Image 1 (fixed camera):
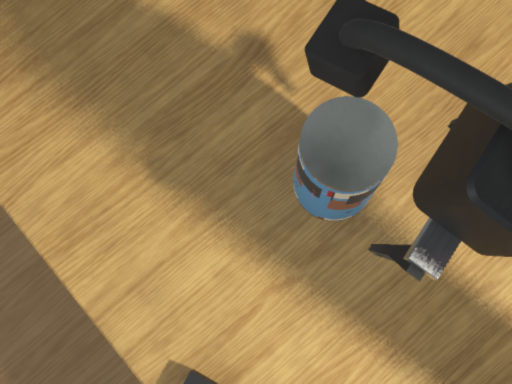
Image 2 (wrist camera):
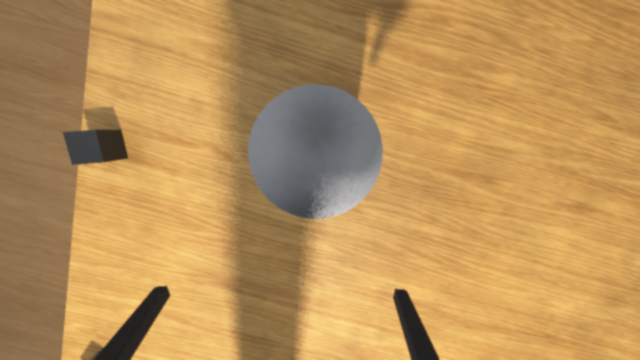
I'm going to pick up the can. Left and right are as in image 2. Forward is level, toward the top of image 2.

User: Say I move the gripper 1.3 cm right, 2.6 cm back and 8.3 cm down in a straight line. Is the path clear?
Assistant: Yes.
